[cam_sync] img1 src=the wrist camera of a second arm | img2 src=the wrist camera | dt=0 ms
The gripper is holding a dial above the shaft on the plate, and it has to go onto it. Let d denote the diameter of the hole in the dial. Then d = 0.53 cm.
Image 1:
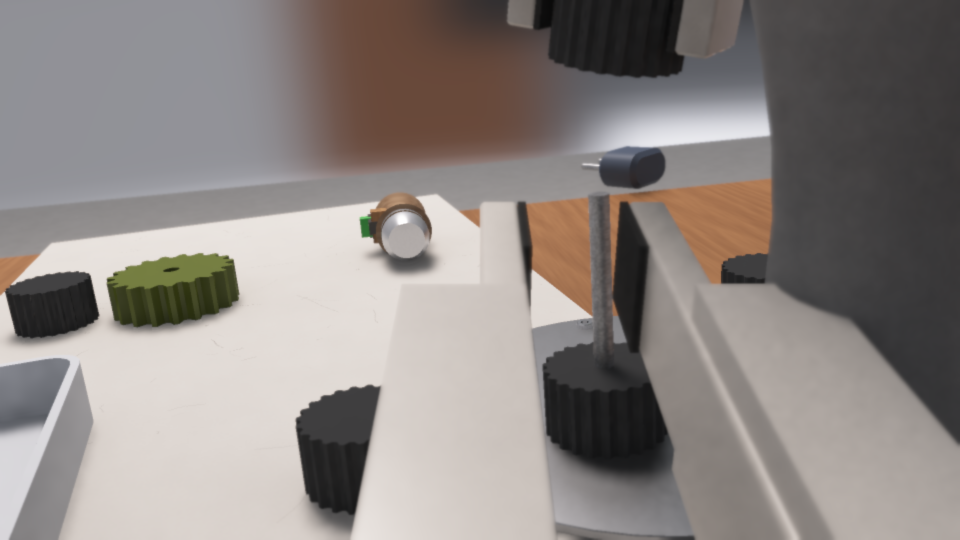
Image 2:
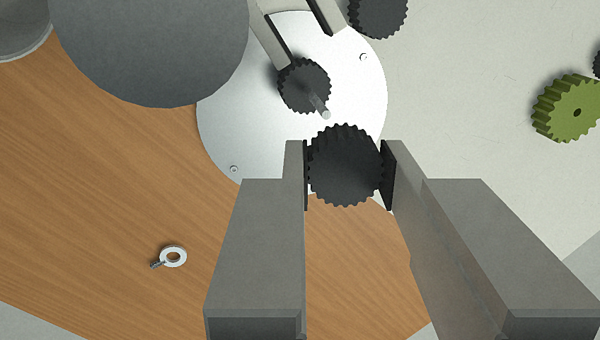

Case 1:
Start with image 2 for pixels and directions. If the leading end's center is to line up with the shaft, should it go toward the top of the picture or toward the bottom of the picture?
Up
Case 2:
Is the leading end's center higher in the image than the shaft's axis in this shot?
No
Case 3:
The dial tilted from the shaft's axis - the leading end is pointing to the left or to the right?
Right
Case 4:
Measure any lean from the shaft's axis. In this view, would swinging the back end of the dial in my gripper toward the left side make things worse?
Yes
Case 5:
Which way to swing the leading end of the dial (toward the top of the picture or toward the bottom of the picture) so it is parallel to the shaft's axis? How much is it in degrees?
Up, 3 degrees
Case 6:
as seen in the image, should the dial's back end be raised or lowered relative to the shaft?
it should be lowered.
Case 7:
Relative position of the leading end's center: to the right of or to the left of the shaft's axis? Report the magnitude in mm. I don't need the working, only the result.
Left, 1.3 mm
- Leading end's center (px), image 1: [614, 62]
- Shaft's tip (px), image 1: [598, 193]
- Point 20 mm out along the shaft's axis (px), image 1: [596, 108]
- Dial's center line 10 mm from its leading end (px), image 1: [620, 18]
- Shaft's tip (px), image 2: [326, 115]
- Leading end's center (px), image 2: [341, 156]
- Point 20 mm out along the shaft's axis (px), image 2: [338, 130]
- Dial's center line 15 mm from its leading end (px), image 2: [344, 170]
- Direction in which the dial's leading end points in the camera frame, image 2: [0.00, -0.42, 0.91]
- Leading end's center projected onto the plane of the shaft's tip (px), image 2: [323, 131]
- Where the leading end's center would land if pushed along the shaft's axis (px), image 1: [617, 186]
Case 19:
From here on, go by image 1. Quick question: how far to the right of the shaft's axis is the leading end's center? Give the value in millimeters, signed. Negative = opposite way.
4.5
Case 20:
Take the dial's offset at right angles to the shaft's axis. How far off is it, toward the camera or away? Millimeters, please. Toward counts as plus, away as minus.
-7.3 mm
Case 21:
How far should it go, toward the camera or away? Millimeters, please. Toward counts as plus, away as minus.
+7.3 mm
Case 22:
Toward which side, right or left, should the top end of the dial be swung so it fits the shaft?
left
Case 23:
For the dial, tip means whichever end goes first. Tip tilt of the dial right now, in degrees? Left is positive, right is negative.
+10°
